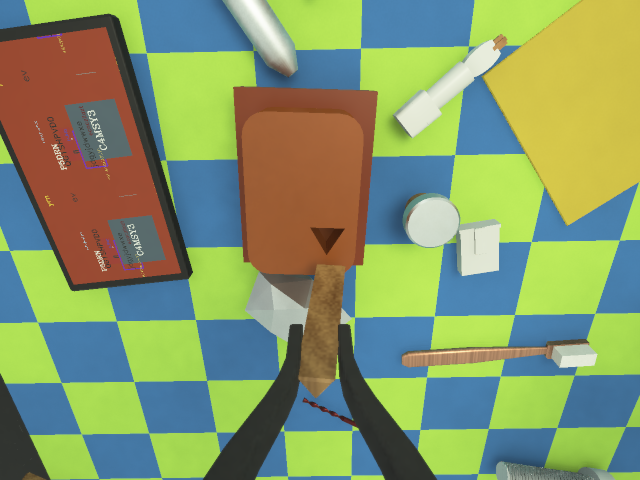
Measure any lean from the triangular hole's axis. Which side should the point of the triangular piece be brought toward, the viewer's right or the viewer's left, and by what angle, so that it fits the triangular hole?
The viewer's left, 7°
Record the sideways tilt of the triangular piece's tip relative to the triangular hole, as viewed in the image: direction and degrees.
Right, 7°
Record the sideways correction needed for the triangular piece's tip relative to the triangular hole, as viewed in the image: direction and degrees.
Left, 7°
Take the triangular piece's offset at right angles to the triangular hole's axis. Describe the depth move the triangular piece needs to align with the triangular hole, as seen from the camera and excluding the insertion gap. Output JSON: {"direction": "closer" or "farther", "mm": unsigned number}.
{"direction": "closer", "mm": 13.2}
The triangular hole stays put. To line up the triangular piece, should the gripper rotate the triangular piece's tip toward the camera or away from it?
Rotate the tip 10° away from the camera.
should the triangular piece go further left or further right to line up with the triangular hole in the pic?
further left
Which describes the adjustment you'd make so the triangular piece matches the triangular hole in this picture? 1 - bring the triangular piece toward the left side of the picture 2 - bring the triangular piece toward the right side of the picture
1
